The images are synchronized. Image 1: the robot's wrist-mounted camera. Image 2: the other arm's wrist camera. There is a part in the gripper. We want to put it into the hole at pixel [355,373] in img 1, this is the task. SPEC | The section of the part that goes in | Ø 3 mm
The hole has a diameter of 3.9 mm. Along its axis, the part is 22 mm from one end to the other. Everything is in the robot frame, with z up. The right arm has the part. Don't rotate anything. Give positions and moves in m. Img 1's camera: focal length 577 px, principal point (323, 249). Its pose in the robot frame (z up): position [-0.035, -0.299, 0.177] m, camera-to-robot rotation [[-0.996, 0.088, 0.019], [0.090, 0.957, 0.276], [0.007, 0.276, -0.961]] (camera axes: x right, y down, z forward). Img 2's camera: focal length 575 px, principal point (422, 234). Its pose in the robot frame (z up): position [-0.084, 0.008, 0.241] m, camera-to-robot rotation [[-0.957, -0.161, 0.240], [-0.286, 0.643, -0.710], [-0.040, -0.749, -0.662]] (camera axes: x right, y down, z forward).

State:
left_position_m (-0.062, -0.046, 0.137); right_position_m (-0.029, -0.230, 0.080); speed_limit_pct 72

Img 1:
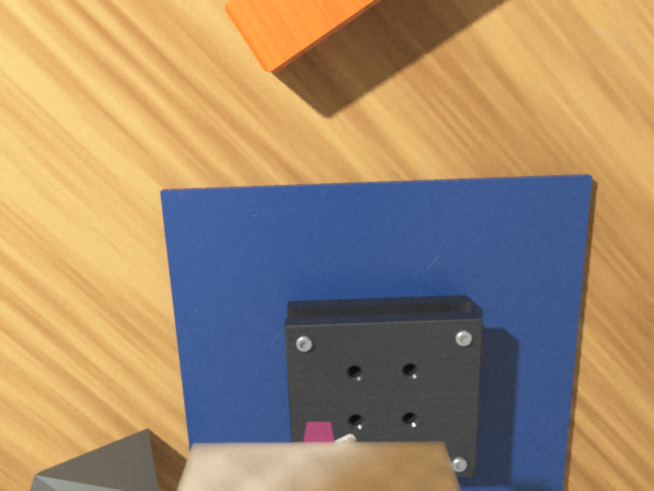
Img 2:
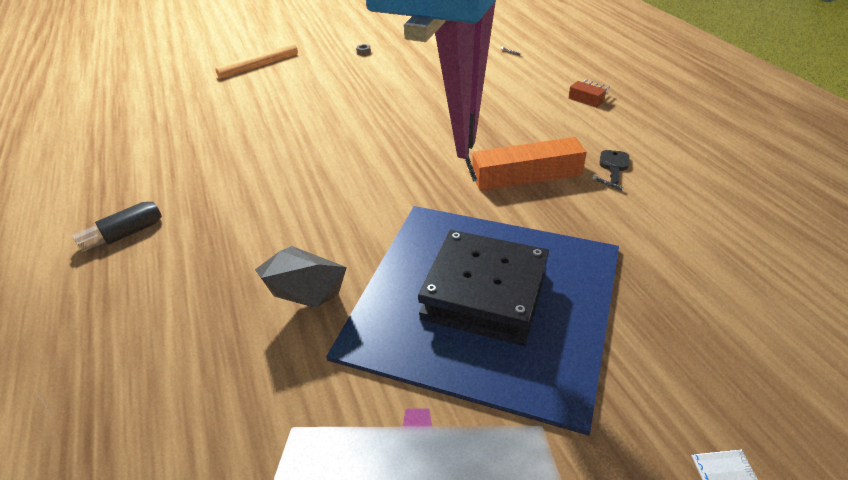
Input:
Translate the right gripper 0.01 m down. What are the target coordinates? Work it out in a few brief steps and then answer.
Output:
Now at (-0.029, -0.230, 0.080)
Move by (0.000, 0.000, -0.010)
x: -0.029 + 0.000 = -0.029
y: -0.230 + 0.000 = -0.230
z: 0.080 - 0.010 = 0.070
=> (-0.029, -0.230, 0.070)
